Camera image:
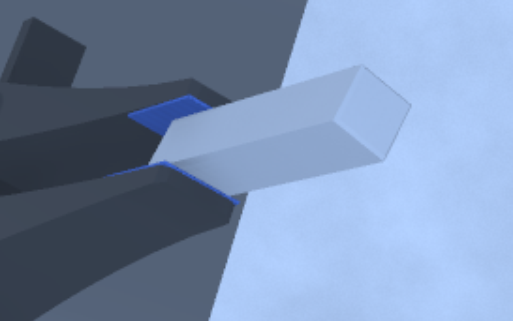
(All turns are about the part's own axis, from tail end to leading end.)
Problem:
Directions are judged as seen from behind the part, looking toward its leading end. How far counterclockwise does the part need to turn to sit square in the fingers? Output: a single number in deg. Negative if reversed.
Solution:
-9

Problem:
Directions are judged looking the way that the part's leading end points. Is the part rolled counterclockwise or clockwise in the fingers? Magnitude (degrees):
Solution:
Counterclockwise, 9 degrees

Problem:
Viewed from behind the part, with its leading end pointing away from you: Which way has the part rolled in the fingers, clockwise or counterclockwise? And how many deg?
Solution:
Counterclockwise, 9 degrees

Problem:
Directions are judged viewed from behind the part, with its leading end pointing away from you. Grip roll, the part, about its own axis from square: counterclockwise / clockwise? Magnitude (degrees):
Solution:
Counterclockwise, 9 degrees
